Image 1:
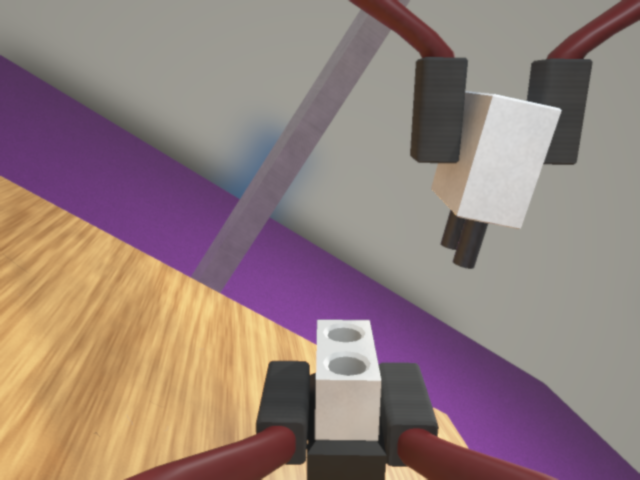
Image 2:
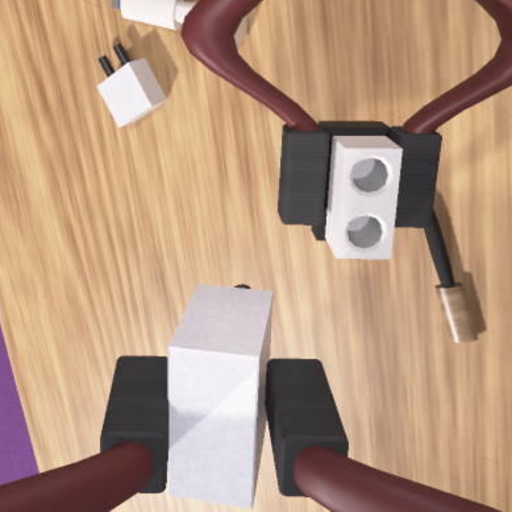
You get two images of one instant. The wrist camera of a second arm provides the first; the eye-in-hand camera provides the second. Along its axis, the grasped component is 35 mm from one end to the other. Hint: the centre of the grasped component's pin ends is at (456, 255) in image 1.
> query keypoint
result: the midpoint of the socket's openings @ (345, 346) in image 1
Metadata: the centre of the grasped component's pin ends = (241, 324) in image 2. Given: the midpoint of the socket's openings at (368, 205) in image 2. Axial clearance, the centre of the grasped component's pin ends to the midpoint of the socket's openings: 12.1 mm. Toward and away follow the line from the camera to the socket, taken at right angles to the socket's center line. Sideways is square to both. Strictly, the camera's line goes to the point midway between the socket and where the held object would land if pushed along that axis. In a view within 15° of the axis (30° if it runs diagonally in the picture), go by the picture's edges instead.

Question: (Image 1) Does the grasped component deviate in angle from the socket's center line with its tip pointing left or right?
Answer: Left
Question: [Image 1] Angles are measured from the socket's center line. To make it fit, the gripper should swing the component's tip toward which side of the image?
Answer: Right
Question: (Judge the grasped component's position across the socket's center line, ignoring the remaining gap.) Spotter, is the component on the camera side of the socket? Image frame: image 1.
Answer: No
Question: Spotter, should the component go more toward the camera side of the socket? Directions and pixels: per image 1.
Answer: Yes
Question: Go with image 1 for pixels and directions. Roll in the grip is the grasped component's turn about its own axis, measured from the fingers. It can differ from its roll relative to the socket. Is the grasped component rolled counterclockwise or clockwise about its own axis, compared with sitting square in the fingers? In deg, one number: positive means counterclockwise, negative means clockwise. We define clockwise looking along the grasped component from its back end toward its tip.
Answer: 0
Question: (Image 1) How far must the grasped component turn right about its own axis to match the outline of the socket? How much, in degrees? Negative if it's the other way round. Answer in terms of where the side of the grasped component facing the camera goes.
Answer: 0
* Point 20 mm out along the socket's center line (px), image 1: (348, 248)
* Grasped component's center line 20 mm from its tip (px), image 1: (482, 168)
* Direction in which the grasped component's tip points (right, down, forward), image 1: [-0.20, 0.93, 0.30]
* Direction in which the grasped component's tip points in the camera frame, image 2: [0.22, -0.26, 0.94]
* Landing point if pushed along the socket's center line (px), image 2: (237, 297)
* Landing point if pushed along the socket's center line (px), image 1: (451, 304)
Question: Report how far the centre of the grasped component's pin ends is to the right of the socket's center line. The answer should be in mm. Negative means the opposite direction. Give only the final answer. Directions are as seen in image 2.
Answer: -31.8
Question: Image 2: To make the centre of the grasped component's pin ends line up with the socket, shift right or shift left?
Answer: Right
